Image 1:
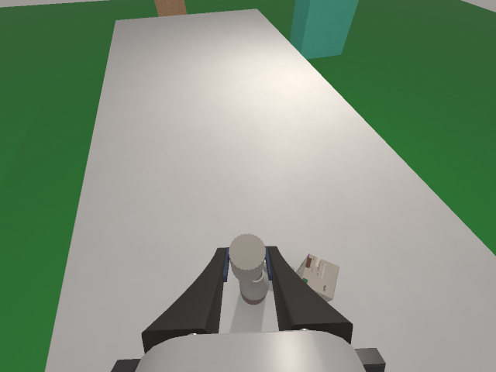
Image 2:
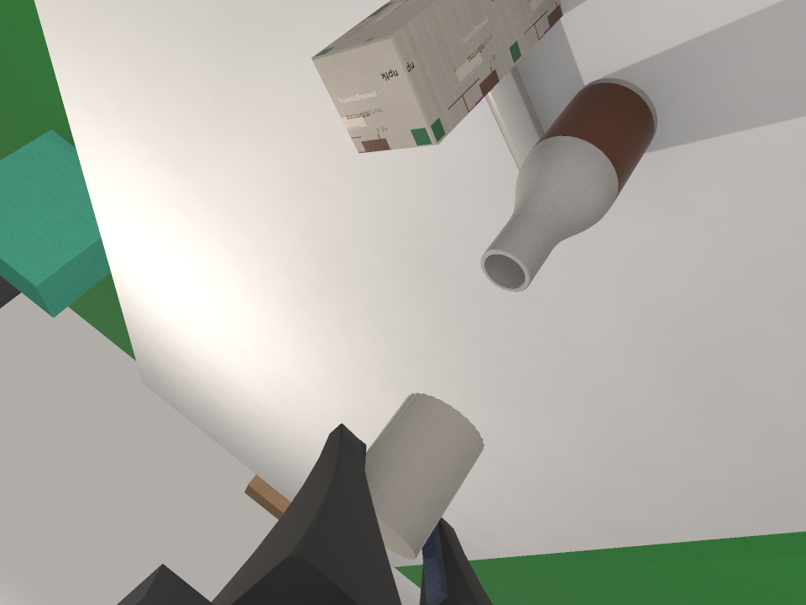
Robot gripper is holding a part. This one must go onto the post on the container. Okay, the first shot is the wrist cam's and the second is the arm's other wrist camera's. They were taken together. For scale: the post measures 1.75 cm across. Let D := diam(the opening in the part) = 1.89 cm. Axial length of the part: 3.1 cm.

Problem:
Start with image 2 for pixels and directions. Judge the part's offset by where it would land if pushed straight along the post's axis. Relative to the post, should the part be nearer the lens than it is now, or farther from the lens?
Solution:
Farther
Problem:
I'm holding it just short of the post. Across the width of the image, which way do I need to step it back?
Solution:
To the left.
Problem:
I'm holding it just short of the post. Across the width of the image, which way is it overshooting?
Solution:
To the right.
